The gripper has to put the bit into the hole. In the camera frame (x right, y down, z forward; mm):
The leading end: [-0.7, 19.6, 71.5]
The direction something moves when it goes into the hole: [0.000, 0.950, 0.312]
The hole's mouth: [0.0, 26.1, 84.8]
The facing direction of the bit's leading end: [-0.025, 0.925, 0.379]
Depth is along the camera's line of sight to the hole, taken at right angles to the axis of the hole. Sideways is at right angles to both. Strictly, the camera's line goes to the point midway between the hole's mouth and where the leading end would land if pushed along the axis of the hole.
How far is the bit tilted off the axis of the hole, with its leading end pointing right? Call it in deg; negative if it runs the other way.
-1

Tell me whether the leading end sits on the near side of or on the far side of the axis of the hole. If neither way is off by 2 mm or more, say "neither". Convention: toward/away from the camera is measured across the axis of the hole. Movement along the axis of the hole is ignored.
Near side

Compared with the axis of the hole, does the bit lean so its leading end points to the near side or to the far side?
Far side

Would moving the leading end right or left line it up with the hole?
Right
